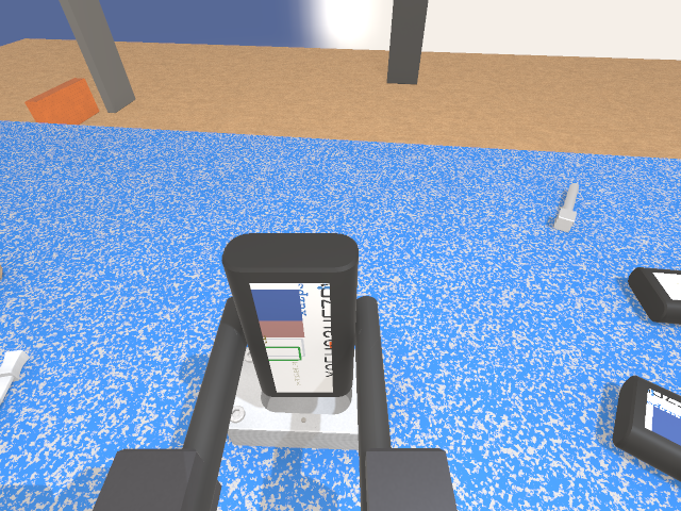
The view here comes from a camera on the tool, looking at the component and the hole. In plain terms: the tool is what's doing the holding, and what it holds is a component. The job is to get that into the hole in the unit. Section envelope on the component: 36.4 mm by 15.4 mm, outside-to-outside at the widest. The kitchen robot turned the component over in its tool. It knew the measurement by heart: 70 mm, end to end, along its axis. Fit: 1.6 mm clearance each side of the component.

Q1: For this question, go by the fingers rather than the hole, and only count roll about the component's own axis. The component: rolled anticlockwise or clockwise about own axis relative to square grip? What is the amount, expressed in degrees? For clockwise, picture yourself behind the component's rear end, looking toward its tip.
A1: 0°
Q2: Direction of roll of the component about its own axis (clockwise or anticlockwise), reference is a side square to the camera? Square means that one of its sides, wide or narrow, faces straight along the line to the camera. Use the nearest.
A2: clockwise
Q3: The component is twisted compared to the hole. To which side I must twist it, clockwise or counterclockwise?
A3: Clockwise
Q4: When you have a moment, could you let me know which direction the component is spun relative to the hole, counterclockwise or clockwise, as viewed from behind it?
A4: Counterclockwise
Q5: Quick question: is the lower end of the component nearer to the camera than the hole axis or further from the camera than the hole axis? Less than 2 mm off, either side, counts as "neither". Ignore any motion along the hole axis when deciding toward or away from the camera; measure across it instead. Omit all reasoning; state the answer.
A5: nearer
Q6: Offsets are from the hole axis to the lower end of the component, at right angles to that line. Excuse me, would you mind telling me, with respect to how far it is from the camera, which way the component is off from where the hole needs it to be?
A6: Too near the camera
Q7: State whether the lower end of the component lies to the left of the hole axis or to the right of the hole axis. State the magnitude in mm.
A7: right, 1 mm
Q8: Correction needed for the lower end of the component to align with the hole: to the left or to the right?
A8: left
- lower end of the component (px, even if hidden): (307, 379)
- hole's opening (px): (306, 392)
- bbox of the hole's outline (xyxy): [260, 371, 352, 414]
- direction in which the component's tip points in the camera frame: [0.00, 0.73, 0.68]
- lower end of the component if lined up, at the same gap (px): (304, 371)
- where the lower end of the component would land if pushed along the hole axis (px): (309, 399)
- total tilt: 0°
